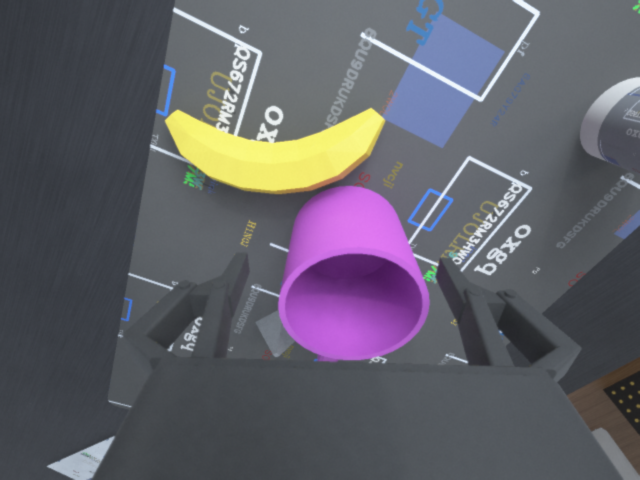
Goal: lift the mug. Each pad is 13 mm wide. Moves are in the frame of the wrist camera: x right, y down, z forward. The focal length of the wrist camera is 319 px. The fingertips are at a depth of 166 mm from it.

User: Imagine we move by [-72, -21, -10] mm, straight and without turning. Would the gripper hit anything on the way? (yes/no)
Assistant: yes

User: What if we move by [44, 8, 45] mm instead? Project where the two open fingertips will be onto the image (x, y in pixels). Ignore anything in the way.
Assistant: [330, 269] and [479, 273]

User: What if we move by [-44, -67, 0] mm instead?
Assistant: [164, 134] and [352, 138]

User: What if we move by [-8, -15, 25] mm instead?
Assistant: [245, 235] and [409, 239]

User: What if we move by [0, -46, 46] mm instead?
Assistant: [264, 188] and [411, 191]

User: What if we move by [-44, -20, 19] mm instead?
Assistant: [180, 225] and [349, 229]

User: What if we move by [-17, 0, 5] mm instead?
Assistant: [219, 262] and [402, 266]

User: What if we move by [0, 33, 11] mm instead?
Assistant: [253, 321] and [429, 326]
